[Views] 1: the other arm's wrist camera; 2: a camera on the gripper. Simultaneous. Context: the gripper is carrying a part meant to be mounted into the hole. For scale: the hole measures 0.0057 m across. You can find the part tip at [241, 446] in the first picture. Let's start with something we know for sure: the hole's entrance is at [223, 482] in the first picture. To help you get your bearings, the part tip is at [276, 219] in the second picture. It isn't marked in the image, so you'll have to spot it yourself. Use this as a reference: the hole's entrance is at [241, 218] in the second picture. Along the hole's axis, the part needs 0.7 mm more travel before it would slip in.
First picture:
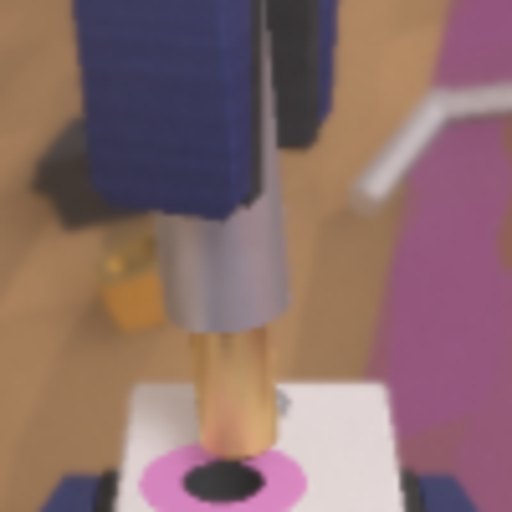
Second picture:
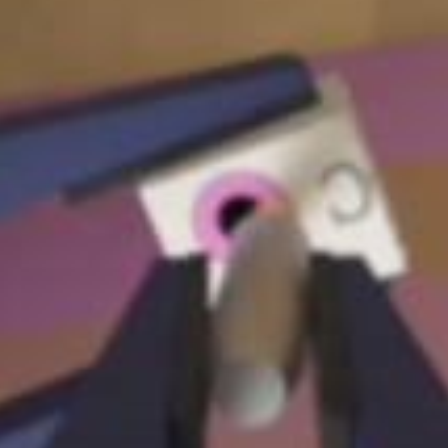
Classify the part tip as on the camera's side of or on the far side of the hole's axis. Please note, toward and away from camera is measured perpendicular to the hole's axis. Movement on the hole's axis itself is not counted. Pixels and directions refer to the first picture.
Far side
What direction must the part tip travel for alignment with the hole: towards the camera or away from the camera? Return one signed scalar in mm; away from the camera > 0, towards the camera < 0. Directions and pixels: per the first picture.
-3
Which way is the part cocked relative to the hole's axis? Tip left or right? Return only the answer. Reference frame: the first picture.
Right
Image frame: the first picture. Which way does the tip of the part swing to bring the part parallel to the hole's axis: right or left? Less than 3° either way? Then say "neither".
Left
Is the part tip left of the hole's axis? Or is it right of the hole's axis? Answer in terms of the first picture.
Right
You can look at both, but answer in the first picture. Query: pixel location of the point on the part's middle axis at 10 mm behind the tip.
[228, 317]
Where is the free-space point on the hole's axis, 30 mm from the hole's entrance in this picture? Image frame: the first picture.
[220, 52]
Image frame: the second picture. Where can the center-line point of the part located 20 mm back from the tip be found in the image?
[265, 285]
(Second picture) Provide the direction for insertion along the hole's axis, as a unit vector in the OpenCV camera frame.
[-0.01, -0.19, 0.98]
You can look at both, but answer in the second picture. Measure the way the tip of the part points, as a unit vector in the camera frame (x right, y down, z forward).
[0.06, -0.12, 0.99]
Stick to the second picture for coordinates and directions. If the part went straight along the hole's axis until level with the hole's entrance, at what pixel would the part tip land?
[276, 217]
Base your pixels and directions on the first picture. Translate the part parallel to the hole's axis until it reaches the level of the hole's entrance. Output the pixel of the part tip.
[241, 456]
